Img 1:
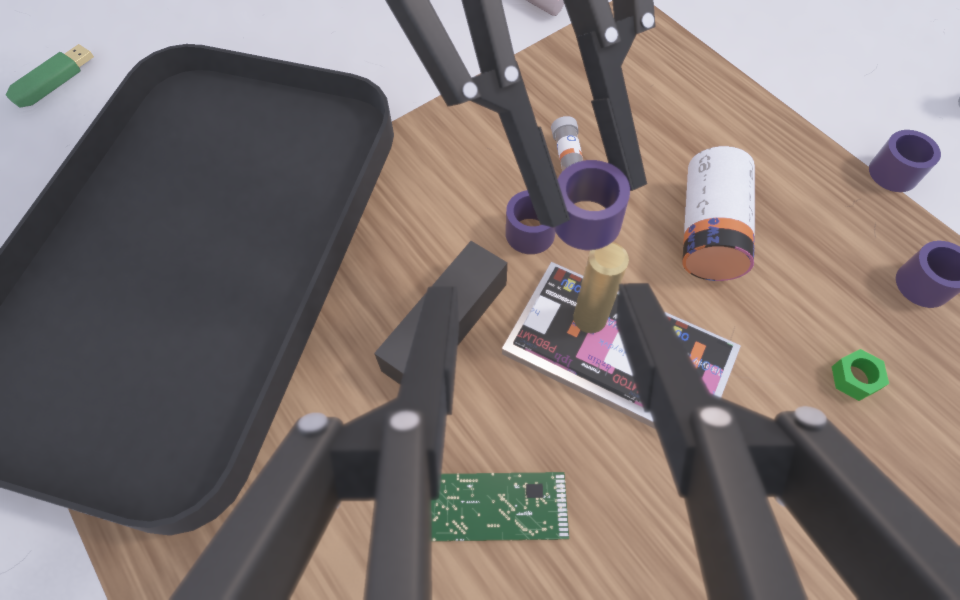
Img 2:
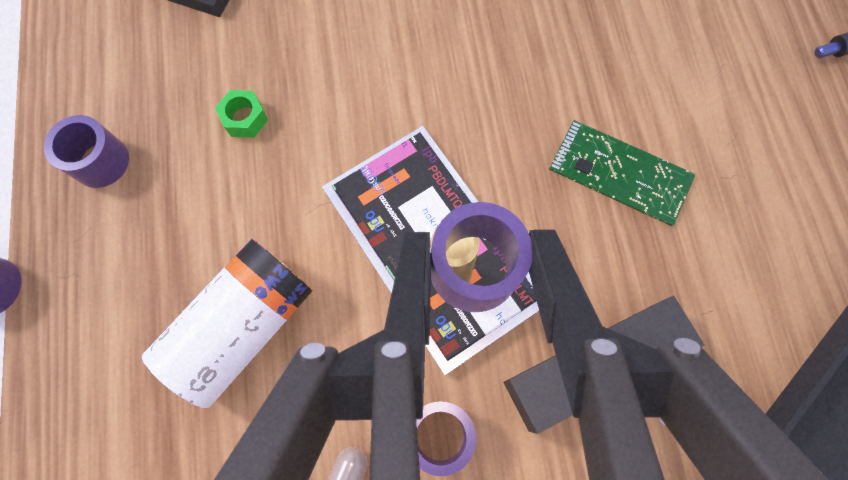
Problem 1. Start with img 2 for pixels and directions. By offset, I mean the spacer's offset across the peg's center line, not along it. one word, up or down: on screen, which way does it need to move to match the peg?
up
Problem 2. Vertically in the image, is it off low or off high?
Low
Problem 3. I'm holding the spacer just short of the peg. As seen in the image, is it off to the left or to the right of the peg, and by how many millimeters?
To the right, 5 mm
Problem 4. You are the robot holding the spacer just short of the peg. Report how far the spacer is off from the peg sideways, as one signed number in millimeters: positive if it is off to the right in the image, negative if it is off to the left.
+5 mm
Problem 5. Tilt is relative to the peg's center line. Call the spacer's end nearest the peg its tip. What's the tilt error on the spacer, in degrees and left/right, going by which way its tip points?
2° left
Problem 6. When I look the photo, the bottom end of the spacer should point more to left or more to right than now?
right
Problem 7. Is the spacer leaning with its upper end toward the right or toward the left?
Its upper end is leaning toward the right.
